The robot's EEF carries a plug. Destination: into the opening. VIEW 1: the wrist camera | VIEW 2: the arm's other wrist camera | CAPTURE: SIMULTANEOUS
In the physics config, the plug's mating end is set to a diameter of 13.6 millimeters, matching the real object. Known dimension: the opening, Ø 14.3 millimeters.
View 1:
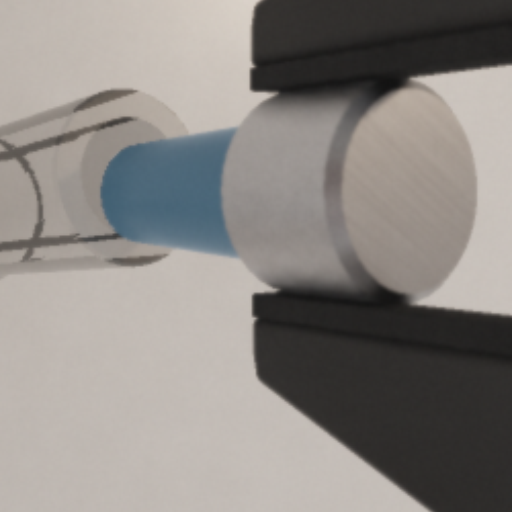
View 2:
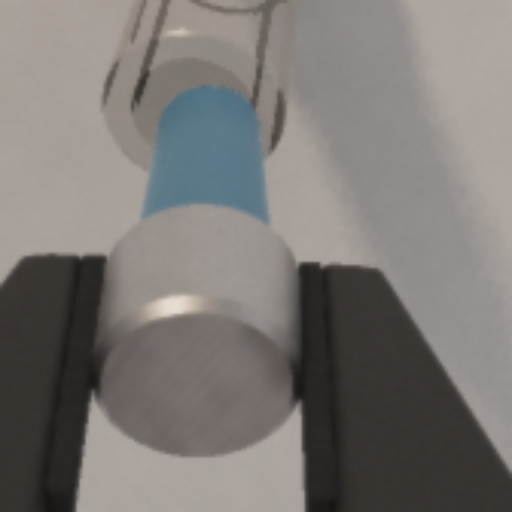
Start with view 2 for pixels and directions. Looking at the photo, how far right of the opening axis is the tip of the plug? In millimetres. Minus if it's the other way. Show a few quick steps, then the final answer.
Tip at [209, 128], opening at [192, 111]
Gap along the axis ≈ 2.4 mm
Pushed straight in, it lands at [212, 116]
Its miss has a component of 19.6 px right
Scale that way ≈ 8.71 px/mm
Offset = 19.6 / 8.71 = 2.3 mm
Answer: 2.3

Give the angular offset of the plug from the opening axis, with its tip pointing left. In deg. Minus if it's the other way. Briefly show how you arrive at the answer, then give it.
Tip at [209, 128]
30 mm back along its center line: [200, 310]
If it were straight, that would be at [171, 307]
The difference has a component of 29.0 px right
At about 10.59 px/mm, that's 29.0 / 10.59 = 2.7 mm
Its rear end leans asin(2.7 / 30) = 5° that way, so its tip points left
Answer: 5
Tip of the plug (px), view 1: [142, 193]
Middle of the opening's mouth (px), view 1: [133, 176]
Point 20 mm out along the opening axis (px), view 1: [242, 155]
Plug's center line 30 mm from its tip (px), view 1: [328, 191]
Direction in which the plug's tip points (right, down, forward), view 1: [-0.60, 0.00, 0.80]
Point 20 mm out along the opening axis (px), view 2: [167, 219]
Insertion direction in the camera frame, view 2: [0.07, -0.42, 0.90]
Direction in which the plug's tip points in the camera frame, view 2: [-0.02, -0.43, 0.90]
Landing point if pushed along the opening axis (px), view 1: [131, 195]

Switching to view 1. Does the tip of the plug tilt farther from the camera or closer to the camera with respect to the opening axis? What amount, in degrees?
Farther, 1 degree
